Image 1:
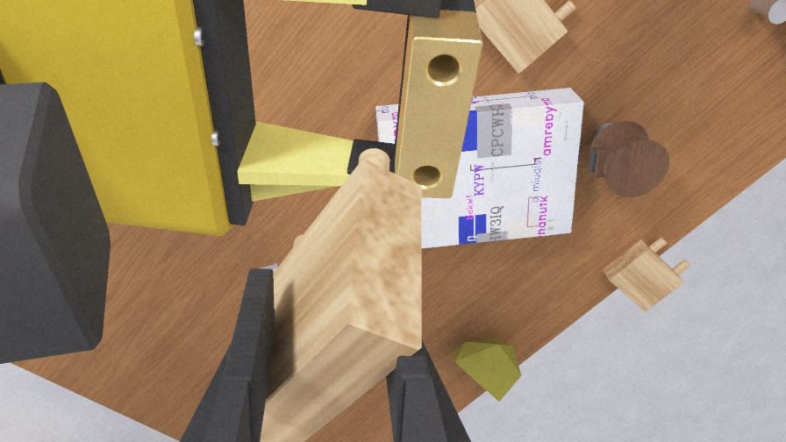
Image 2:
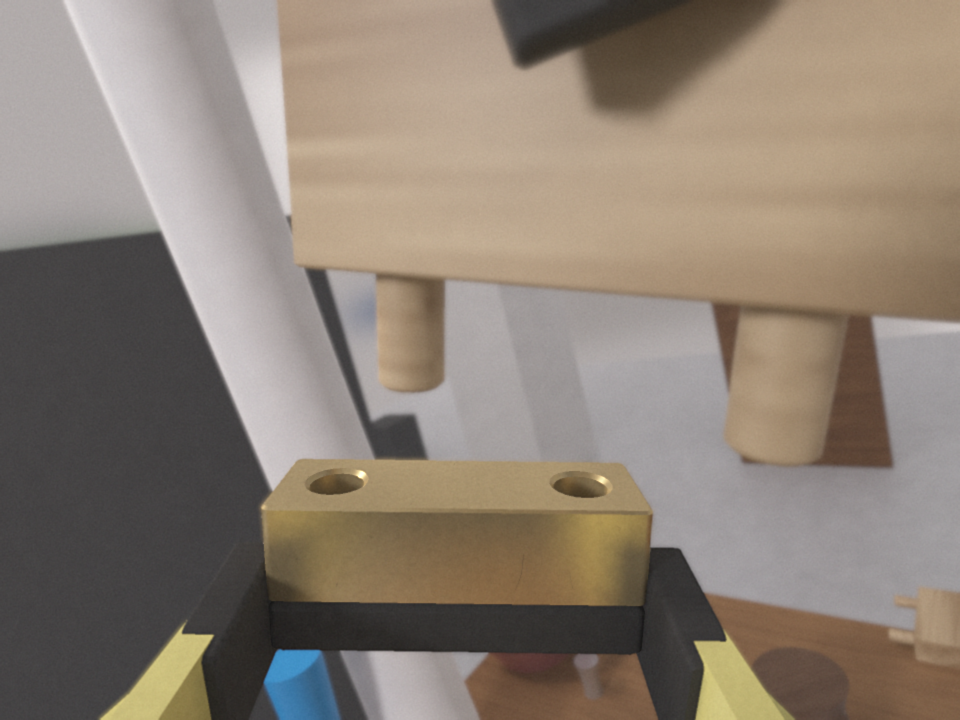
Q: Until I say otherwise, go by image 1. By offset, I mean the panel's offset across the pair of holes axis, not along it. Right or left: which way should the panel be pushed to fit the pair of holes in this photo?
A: It should be pushed to the right.

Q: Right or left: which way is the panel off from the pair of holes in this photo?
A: It's off to the left.

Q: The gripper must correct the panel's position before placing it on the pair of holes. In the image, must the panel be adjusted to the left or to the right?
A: To the right

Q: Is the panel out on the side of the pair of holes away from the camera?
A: Yes

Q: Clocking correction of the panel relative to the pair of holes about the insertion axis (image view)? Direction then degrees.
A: CCW 27 deg

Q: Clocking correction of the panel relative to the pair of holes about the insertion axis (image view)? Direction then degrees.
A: CCW 27 deg

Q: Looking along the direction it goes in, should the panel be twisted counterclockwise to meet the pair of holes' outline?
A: Yes.

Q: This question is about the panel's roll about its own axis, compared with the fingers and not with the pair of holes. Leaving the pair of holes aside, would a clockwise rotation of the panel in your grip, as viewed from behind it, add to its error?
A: Yes

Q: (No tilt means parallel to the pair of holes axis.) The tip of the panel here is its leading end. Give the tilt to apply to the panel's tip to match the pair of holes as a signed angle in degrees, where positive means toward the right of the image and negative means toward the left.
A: -3°

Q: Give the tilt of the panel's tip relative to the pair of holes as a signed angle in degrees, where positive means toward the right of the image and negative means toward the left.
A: +3°

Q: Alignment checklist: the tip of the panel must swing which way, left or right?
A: left
